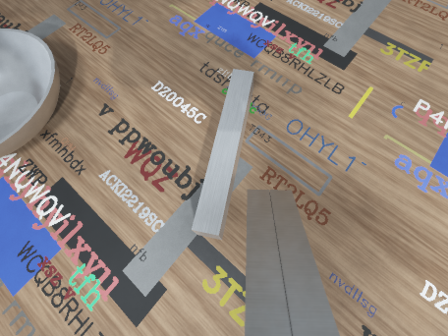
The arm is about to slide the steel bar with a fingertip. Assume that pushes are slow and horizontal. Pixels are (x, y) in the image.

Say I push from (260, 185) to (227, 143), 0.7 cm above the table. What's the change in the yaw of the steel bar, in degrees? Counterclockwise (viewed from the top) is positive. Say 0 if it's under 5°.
0
